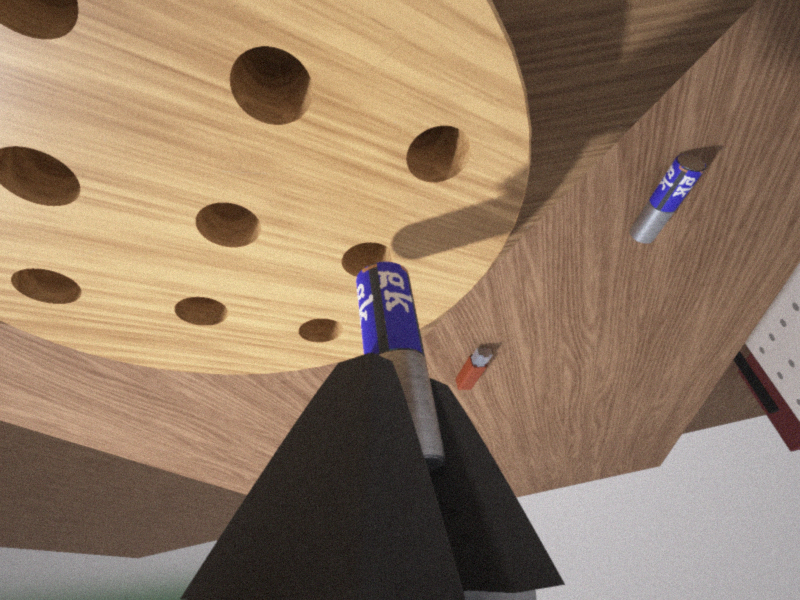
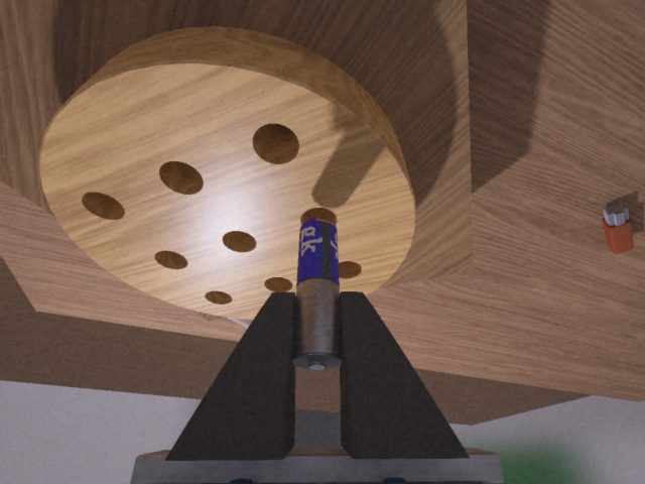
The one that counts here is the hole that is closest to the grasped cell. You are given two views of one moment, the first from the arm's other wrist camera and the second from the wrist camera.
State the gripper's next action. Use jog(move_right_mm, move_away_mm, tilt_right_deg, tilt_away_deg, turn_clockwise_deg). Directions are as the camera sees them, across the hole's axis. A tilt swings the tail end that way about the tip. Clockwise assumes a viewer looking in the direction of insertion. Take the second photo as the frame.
jog(0.1, 4.2, 0, 0, 0)
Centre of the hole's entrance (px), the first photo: (368, 260)
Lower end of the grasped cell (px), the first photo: (382, 278)
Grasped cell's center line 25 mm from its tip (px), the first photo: (394, 359)
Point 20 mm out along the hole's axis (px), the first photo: (375, 318)
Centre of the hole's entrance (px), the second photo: (318, 220)
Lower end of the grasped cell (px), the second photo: (318, 230)
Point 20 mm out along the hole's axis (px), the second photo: (318, 259)
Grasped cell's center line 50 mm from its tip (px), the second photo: (317, 362)
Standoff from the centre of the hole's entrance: 9.2 mm
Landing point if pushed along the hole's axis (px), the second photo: (318, 213)
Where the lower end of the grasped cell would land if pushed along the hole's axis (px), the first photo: (378, 253)
